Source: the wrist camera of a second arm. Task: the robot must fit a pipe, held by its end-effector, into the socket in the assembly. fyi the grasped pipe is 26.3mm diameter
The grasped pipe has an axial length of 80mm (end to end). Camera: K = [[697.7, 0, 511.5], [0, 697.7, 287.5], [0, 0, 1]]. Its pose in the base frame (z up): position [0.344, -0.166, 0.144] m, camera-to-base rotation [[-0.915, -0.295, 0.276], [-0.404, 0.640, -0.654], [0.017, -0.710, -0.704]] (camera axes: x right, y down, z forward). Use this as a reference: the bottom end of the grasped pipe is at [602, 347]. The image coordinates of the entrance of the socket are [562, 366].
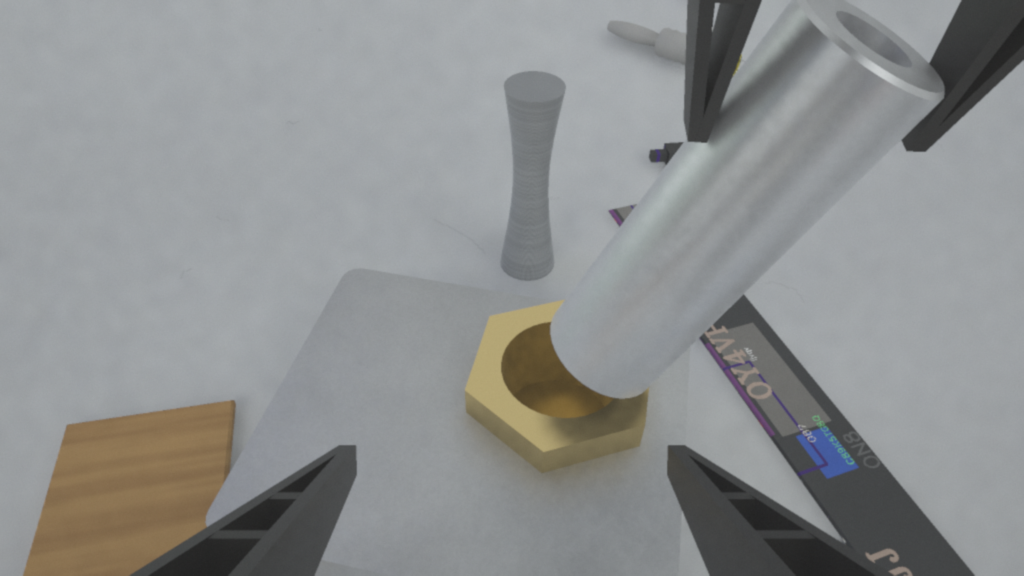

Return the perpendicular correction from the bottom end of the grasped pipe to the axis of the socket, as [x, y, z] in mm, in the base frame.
[8.6, 1.3, 0.0]
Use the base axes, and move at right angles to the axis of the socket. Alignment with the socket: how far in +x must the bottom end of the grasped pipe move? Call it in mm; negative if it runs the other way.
9
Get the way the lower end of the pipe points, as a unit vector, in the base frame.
[0.38, 0.13, -0.92]
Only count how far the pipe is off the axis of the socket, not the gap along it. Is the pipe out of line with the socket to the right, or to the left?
right
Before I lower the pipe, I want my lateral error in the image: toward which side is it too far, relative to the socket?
The right.
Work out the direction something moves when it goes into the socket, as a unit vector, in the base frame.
[0.00, 0.00, -1.00]
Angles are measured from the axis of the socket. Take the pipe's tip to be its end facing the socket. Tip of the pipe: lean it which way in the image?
Right
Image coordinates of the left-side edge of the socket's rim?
[502, 357]
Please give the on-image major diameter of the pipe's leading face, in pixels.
119 px
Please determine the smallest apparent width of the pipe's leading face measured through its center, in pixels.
76 px
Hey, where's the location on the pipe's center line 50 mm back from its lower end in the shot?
[744, 186]
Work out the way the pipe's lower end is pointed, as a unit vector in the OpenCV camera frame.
[-0.41, 0.63, 0.66]
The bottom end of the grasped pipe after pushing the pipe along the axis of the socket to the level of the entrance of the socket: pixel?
[598, 374]
